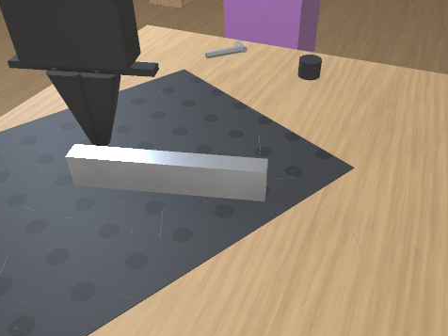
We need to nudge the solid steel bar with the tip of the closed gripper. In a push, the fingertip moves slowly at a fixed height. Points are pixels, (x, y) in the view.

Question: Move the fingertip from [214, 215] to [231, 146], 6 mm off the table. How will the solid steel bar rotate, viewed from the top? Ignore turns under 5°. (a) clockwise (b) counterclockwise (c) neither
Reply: b

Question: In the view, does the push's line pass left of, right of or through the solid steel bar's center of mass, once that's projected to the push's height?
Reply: Right of it

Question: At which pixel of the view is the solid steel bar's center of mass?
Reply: [168, 172]

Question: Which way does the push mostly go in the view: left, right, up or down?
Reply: up
